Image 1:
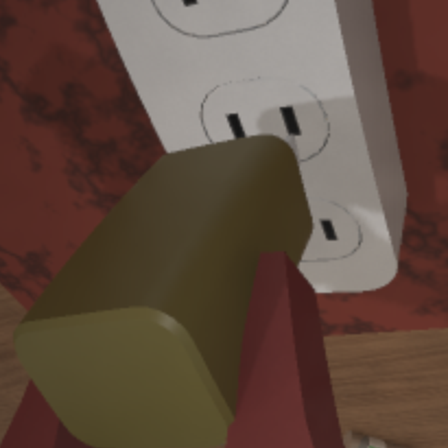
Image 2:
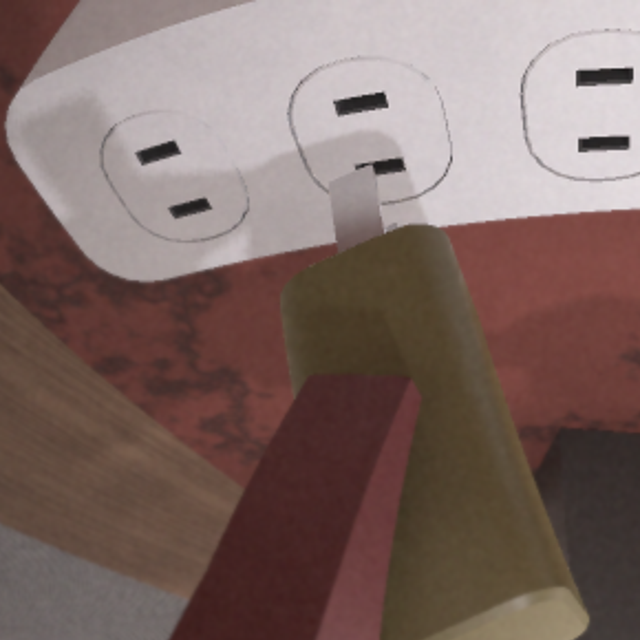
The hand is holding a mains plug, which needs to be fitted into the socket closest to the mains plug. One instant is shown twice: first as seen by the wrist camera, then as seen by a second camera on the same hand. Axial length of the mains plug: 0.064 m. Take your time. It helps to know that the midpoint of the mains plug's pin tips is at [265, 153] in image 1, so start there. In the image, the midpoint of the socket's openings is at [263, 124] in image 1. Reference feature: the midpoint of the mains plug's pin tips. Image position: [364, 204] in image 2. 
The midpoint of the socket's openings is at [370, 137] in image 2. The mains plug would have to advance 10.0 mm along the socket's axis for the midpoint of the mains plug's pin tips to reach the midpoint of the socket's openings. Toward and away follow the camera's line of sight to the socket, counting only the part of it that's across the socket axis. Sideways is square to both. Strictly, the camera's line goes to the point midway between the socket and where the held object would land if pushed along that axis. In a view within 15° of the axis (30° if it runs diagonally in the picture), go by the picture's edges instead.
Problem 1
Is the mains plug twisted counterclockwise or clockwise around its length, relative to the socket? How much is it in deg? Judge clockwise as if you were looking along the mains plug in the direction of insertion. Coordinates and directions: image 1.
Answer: Counterclockwise, 2.1°
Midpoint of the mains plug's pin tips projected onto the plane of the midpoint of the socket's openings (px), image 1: [278, 122]
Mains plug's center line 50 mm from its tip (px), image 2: [447, 533]
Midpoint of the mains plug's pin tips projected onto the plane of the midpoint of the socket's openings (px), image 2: [376, 154]
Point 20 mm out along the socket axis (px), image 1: [234, 191]
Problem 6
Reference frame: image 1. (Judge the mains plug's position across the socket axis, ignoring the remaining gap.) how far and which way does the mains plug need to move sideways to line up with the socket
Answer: 2.9 mm left
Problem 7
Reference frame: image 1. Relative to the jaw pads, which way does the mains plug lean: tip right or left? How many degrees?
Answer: Left, 4.9°
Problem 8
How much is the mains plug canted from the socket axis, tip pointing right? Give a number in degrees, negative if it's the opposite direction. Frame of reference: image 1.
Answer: 7.9
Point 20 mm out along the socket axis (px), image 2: [344, 243]
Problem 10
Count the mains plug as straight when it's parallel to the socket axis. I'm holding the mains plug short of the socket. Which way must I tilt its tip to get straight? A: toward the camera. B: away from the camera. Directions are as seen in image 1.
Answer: A
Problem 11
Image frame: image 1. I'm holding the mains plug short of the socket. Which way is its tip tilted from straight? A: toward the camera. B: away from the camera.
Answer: B
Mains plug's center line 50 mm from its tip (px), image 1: [158, 315]
